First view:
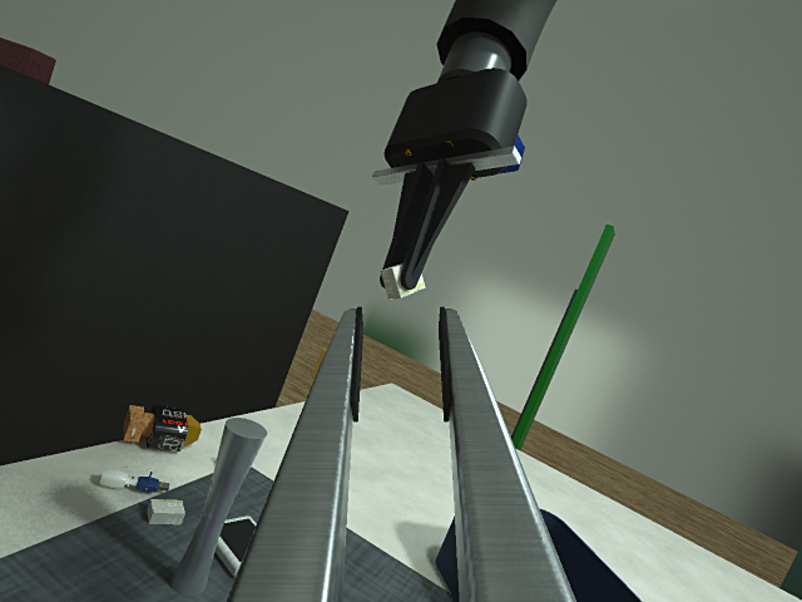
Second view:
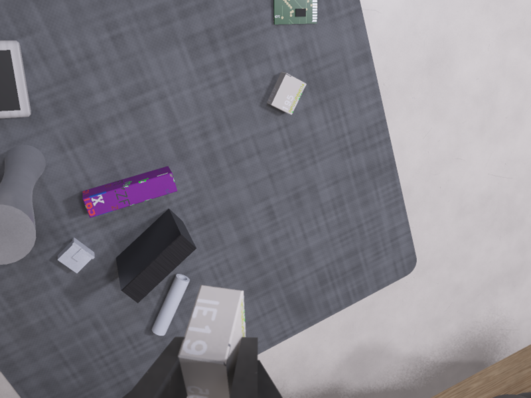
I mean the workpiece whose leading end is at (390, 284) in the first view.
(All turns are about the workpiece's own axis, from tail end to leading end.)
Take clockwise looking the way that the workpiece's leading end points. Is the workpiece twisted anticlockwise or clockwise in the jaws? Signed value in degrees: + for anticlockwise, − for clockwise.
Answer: -9.2

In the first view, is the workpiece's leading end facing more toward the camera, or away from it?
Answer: toward
